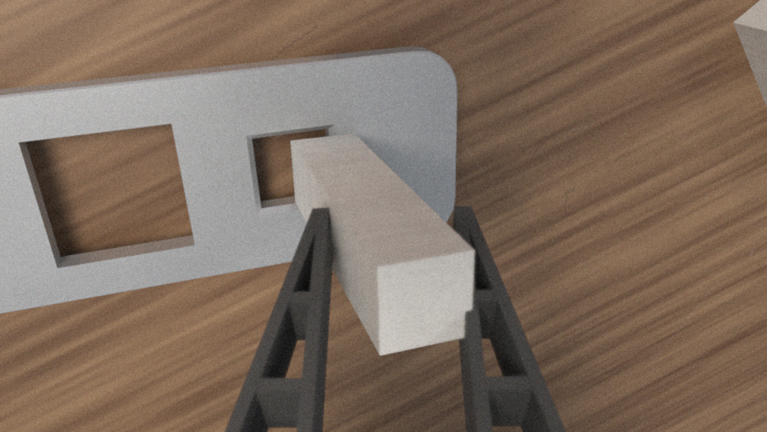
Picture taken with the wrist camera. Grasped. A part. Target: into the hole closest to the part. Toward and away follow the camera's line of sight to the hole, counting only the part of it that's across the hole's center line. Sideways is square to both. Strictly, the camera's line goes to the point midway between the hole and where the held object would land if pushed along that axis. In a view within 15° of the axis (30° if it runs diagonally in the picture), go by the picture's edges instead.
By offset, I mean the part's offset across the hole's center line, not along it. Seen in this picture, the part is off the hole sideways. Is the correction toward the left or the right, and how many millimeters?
Toward the left, 6 mm
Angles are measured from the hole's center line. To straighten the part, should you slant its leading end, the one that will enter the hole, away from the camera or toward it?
toward
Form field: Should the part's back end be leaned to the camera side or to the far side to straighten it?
The back end should be leaned 2° to the far side.
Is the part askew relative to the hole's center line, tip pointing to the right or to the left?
Left
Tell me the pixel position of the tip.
(324, 167)
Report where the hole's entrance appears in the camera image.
(295, 171)
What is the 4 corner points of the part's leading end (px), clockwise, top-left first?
(290, 140), (354, 133), (356, 193), (295, 201)
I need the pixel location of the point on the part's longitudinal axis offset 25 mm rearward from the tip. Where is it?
(354, 207)
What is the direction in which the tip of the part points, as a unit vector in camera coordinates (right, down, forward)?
[-0.31, -0.38, 0.87]
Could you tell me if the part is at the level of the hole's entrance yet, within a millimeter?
Yes
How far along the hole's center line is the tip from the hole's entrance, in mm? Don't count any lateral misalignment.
1 mm
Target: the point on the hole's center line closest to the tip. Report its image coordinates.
(295, 172)
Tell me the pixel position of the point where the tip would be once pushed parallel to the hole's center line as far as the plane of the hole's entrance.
(323, 166)
